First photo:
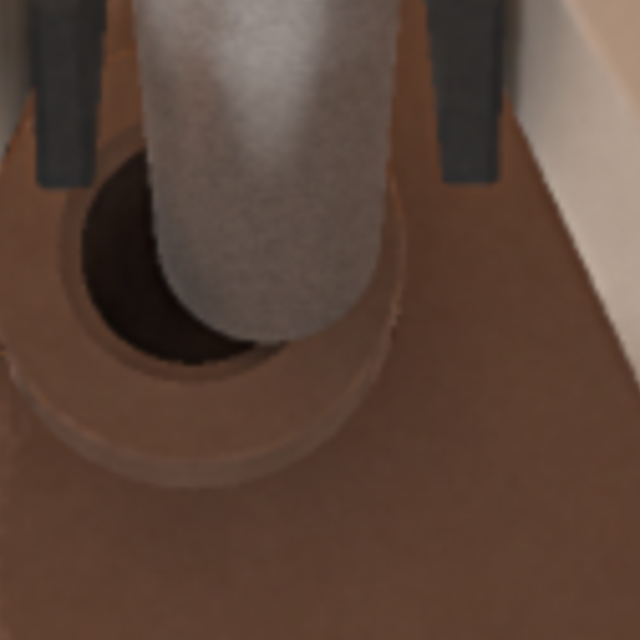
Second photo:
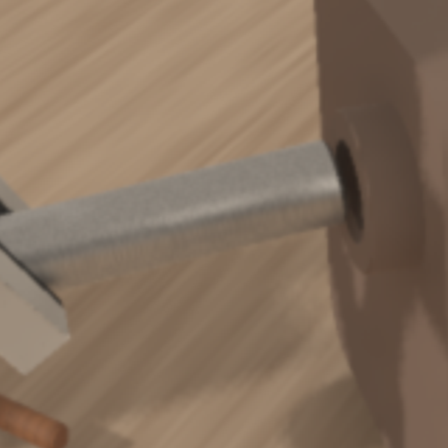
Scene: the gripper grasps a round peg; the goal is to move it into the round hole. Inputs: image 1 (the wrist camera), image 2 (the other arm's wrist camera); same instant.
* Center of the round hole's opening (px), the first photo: (193,243)
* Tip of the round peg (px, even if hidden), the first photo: (268,236)
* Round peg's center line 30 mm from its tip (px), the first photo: (266,35)
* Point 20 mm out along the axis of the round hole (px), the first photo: (187,156)
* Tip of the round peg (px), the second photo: (337,179)
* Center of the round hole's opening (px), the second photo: (349,191)
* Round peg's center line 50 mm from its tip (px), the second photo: (36,252)
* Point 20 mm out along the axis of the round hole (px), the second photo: (224,207)
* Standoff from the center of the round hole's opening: 0.8 mm
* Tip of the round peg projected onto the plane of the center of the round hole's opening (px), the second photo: (341,179)
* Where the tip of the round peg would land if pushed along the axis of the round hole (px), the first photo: (268,239)
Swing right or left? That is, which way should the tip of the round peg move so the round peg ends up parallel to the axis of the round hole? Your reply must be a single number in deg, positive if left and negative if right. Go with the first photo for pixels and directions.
0.5
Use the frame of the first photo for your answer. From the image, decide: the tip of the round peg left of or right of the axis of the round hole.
Right
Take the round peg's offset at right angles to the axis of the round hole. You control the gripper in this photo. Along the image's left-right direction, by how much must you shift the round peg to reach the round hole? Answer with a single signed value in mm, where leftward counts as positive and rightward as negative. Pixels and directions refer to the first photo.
+4.6 mm
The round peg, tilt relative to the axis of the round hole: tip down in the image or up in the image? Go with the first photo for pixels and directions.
Down
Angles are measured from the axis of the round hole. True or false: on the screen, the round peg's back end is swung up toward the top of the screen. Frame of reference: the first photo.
True
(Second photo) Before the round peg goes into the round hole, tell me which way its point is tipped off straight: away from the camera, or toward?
Toward
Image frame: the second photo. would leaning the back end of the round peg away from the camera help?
no
